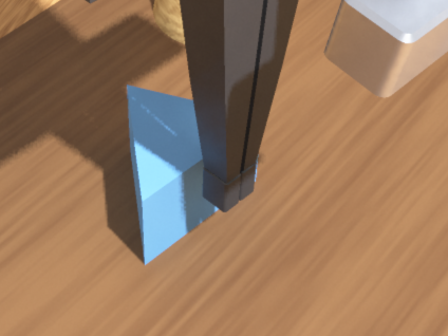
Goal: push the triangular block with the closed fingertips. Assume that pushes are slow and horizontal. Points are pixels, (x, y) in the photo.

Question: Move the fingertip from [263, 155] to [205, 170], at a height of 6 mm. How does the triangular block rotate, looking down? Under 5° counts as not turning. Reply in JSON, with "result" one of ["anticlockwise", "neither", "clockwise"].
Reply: {"result": "clockwise"}
